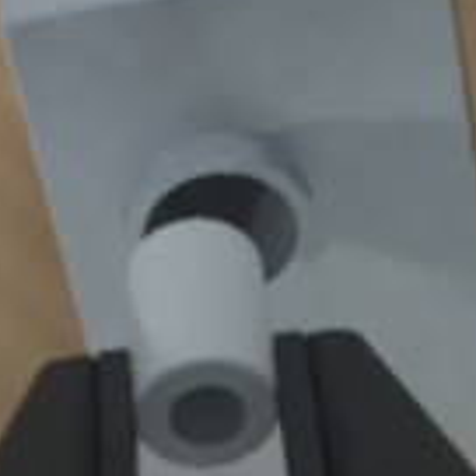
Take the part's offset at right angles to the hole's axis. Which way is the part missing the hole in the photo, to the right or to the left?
It's missing it to the left.
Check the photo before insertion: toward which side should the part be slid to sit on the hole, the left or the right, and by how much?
The right, 2 mm
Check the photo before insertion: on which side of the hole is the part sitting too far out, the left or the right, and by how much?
The left, 2 mm
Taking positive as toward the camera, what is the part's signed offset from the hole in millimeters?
+4 mm
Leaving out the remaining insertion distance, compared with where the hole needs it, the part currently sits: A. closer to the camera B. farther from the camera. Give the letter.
A
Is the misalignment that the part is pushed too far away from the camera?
No
